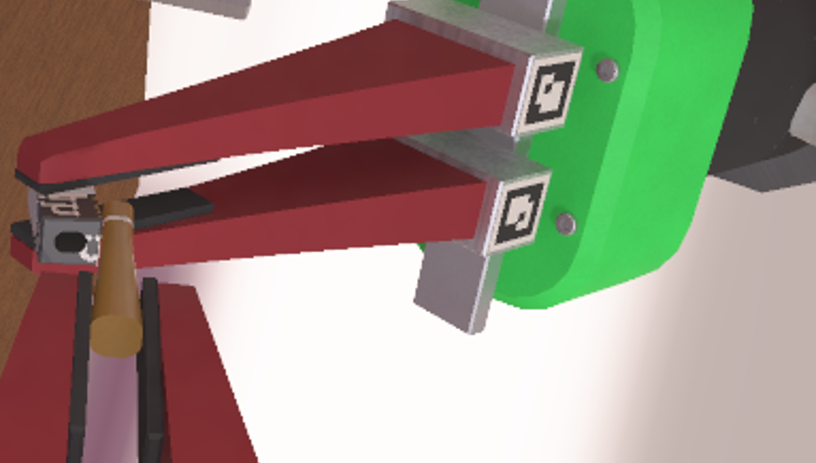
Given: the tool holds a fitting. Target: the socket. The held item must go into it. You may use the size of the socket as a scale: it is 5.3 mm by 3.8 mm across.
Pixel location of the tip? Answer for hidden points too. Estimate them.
(117, 209)
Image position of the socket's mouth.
(70, 242)
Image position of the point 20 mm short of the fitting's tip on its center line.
(116, 267)
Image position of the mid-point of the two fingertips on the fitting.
(115, 300)
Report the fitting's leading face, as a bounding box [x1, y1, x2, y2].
[102, 199, 132, 219]
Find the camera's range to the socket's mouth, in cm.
21.8 cm
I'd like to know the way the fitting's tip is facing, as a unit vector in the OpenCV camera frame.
[0.01, -0.43, 0.90]
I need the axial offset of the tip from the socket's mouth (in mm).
6.0
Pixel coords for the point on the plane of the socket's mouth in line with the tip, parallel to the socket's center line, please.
(112, 194)
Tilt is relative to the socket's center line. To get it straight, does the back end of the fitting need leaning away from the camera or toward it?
Away from the camera
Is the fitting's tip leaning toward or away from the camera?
It's leaning away from the camera.
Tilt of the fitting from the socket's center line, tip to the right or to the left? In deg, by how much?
7° right
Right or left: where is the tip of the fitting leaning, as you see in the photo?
right
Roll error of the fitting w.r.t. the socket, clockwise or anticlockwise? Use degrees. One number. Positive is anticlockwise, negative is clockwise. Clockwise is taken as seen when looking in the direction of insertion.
0
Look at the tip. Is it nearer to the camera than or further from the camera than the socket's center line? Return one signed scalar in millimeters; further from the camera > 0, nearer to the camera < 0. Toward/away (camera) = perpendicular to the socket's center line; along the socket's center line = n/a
-6.2
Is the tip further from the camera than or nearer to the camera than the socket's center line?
nearer
